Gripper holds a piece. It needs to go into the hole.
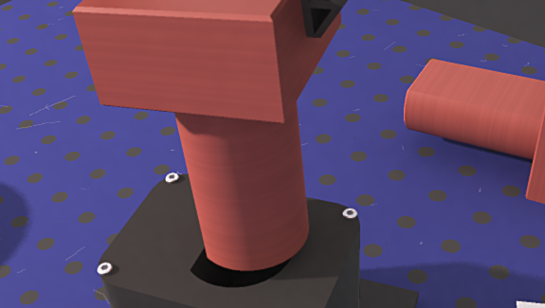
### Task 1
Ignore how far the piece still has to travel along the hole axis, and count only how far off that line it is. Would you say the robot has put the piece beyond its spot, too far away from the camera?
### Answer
Yes

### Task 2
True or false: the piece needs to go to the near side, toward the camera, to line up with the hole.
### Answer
True

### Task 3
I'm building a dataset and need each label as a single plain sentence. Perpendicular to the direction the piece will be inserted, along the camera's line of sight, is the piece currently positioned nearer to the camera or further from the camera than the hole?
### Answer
It is positioned further from the camera.

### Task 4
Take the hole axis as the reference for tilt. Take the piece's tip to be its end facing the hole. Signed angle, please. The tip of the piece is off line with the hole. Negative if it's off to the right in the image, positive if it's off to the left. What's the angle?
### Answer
-2°

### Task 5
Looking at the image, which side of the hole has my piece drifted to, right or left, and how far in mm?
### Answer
Right, 6.1 mm

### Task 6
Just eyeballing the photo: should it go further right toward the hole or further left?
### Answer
It should go further left.

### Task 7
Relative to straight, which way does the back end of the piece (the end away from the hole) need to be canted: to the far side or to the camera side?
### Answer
Camera side

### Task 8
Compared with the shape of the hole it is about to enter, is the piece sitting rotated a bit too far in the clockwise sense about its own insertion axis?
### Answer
No

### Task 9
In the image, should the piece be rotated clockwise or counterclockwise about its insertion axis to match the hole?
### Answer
clockwise
